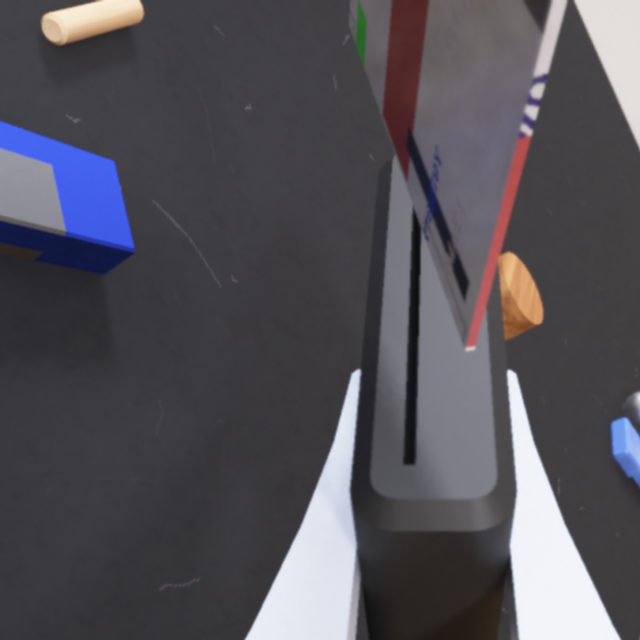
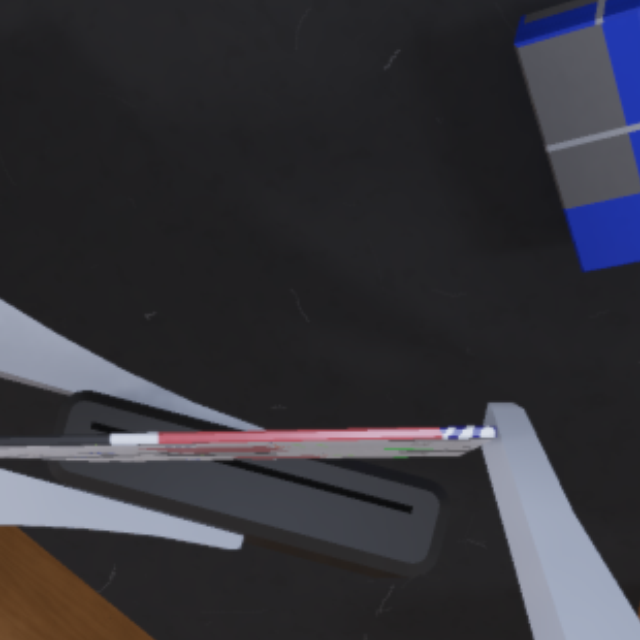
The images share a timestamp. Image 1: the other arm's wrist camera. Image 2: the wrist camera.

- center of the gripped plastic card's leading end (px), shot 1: (401,162)

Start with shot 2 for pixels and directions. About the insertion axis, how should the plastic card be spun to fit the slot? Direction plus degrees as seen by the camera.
CW 15.3°

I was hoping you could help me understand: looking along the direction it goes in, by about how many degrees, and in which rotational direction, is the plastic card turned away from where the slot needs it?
15.3° counterclockwise

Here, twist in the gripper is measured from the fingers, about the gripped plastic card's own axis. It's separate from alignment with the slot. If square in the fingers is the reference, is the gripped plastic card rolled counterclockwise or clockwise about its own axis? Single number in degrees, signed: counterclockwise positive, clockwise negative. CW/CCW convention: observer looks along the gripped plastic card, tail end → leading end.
0.7
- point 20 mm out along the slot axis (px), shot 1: (411,129)

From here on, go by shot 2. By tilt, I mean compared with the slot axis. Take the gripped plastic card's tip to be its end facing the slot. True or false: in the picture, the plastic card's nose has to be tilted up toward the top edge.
False
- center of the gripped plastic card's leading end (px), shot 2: (276,455)
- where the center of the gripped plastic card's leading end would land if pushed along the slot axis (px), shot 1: (404,266)
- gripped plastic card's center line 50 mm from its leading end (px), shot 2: (222,448)

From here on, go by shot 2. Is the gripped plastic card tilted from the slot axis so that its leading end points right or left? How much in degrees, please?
right, 8.4 degrees

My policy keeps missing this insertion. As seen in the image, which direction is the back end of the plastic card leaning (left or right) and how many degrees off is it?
Left, 8.4 degrees

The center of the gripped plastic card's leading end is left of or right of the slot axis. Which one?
right

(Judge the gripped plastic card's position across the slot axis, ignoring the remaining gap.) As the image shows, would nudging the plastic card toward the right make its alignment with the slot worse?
Yes
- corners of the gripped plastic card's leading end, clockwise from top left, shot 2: (112,455), (449,450), (449,456), (112,461)
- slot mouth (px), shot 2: (249,467)
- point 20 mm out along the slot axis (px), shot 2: (250,453)
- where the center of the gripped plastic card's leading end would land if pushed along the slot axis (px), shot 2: (273,465)

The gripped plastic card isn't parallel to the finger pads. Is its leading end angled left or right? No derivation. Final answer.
right
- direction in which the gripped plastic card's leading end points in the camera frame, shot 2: [0.20, -0.01, 0.98]
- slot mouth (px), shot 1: (414,286)
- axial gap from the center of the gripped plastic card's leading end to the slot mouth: 14.2 mm
